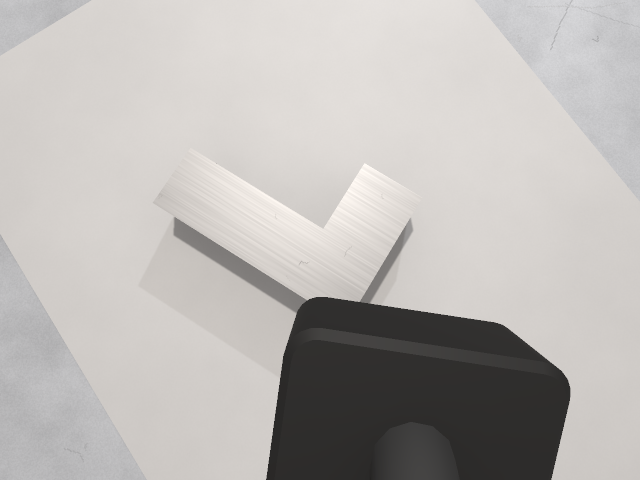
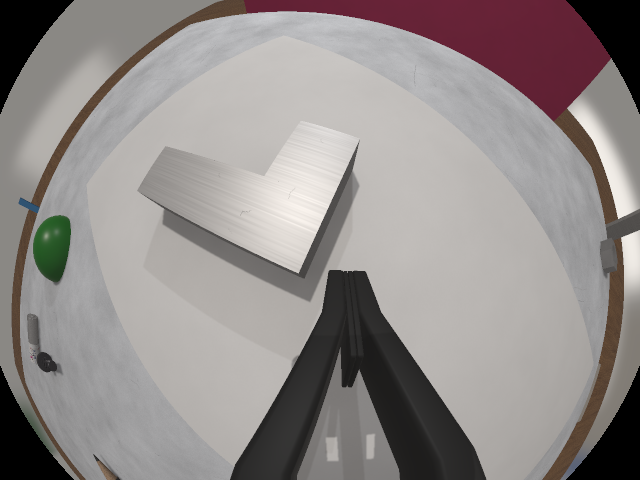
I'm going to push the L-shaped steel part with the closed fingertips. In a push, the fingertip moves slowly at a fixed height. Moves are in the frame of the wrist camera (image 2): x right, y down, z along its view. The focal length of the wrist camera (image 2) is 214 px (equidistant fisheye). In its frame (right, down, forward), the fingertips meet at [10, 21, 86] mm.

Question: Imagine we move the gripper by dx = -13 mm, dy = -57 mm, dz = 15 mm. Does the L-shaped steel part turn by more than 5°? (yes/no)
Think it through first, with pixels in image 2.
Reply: The push goes from [345, 290] to [315, 166].
In image 2, it goes mostly up.
The center of mass is at [245, 195]. Projected to the push's height, it's at [247, 199].
The push's line passes right of the center of mass.
Pushing up, right of the center of mass, turns it counterclockwise.
Answer: yes
